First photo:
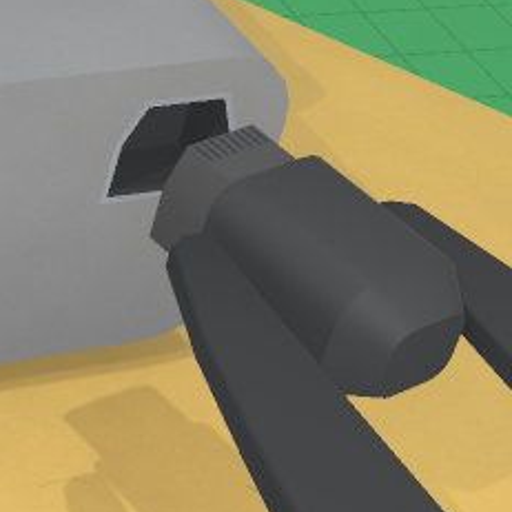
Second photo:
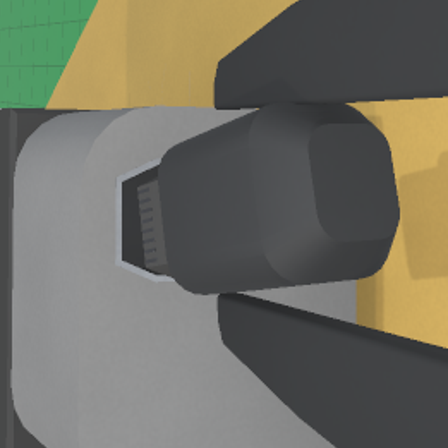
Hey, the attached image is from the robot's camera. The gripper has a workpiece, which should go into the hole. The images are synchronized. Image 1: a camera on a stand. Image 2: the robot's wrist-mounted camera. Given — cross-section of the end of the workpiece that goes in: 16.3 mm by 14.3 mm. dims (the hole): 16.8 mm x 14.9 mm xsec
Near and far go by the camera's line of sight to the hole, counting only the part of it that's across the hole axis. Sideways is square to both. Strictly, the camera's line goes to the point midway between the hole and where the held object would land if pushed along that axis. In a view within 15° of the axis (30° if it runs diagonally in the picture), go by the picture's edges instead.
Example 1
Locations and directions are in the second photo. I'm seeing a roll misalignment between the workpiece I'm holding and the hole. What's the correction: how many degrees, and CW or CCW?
2° CW

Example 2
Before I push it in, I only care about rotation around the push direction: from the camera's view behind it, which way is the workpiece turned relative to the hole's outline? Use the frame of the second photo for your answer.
Counterclockwise

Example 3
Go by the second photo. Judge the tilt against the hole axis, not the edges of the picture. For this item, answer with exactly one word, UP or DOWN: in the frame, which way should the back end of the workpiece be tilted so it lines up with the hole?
DOWN

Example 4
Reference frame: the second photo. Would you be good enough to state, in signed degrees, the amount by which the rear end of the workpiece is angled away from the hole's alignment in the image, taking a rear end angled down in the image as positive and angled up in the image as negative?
-11°

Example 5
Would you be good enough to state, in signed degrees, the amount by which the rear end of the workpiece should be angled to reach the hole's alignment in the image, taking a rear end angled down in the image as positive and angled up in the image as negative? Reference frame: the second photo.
+11°

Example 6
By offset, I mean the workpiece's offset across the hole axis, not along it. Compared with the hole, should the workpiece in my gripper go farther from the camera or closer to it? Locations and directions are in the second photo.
It should go farther from the camera.

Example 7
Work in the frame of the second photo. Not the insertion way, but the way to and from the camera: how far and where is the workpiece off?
1 mm too close to the camera

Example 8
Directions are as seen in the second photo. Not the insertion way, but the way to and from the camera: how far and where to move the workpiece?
1 mm farther from the camera

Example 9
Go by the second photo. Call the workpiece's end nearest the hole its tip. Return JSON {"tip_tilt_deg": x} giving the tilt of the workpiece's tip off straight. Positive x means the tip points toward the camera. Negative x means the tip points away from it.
{"tip_tilt_deg": -2}
